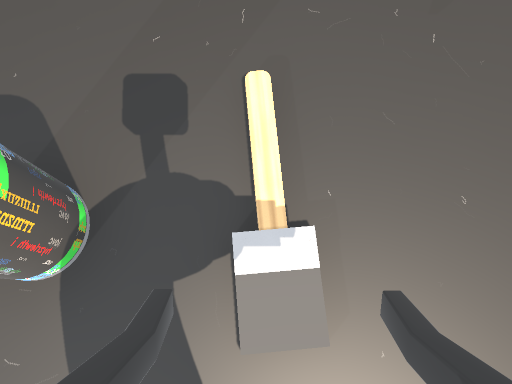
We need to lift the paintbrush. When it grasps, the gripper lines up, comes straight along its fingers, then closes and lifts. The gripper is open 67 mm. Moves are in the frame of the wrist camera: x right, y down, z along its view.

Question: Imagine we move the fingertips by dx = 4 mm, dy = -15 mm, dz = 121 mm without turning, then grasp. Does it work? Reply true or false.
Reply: true

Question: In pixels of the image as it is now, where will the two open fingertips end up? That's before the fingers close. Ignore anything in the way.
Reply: [221, 224] and [326, 224]

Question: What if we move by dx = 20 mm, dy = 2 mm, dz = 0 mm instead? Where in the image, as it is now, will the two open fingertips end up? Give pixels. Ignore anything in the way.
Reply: [236, 308] and [444, 310]

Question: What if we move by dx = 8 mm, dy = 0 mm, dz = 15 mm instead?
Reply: [204, 290] and [389, 291]
